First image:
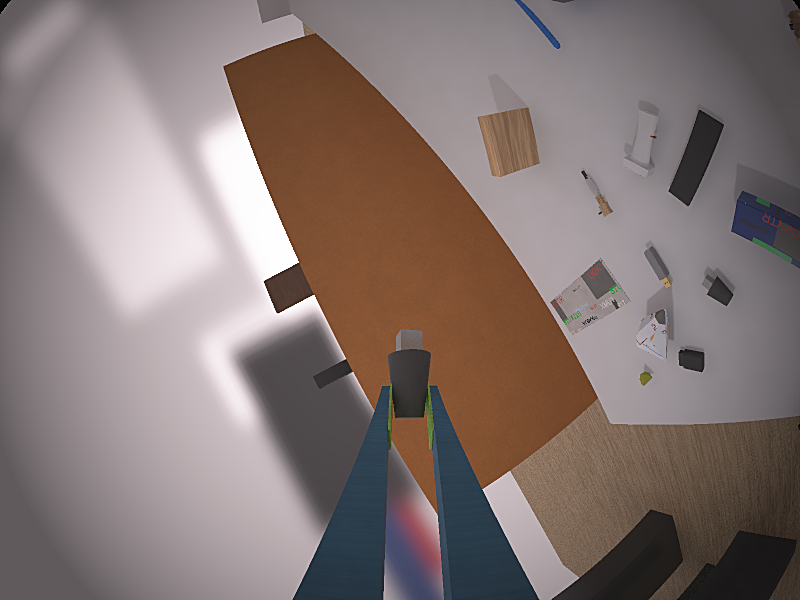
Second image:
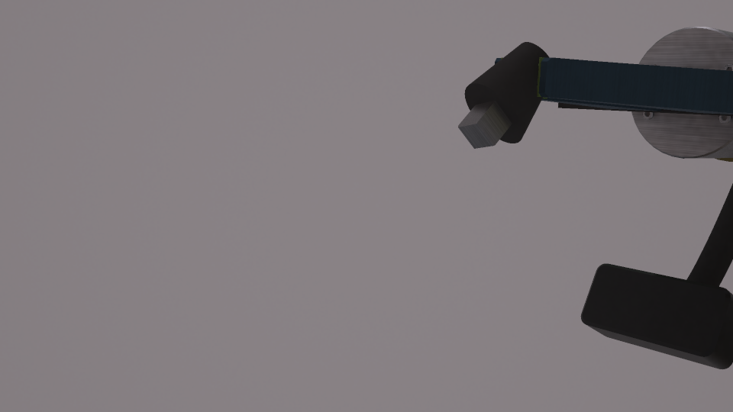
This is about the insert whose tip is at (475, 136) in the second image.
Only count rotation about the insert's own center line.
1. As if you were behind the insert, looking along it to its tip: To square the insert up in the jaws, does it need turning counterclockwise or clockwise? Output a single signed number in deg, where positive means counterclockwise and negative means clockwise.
13
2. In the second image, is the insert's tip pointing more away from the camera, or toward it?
toward
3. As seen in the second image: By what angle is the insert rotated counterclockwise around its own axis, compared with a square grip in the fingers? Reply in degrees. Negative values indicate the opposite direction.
13
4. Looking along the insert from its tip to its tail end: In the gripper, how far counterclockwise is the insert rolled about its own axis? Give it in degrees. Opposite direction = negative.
13
